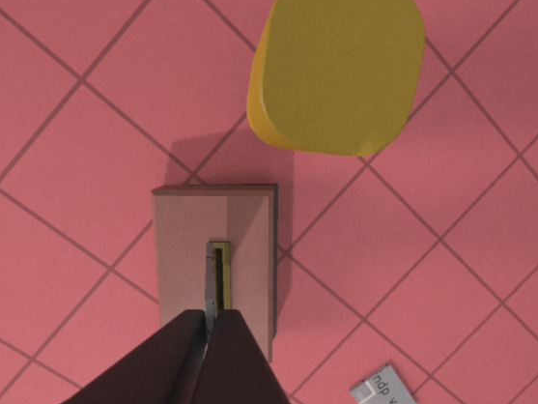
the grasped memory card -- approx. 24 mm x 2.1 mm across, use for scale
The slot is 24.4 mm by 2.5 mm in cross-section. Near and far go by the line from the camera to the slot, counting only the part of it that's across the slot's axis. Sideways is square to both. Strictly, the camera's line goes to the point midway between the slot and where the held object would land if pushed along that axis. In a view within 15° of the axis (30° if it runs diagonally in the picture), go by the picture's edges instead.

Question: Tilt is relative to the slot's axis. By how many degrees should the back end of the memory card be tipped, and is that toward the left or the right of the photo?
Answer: 12°, toward the left.
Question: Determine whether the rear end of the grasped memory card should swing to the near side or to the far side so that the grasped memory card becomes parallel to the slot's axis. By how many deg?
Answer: near side, 1°
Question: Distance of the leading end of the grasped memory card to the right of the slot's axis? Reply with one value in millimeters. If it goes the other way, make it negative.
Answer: -3.3
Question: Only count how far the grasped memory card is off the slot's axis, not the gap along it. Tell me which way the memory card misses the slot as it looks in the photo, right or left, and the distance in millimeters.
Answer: Left, 3.3 millimeters
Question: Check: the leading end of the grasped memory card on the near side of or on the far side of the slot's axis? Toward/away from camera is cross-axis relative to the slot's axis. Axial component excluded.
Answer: near side
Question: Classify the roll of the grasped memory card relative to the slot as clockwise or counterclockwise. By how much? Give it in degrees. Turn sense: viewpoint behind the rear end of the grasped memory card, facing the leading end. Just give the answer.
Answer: 0°
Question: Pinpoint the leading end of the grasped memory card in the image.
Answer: (211, 276)
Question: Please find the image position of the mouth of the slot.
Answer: (219, 280)
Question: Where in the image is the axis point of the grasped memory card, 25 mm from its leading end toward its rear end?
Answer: (211, 325)
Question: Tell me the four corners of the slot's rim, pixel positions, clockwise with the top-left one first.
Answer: (215, 249), (222, 249), (223, 311), (217, 311)
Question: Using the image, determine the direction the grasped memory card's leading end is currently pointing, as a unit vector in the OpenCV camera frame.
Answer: [-0.16, -0.29, 0.94]
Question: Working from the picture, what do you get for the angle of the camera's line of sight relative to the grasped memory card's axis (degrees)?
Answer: 29°
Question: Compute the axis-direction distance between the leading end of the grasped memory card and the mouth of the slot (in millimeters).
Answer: 11.1 mm
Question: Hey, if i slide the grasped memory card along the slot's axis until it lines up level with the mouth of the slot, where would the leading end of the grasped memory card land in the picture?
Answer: (216, 263)
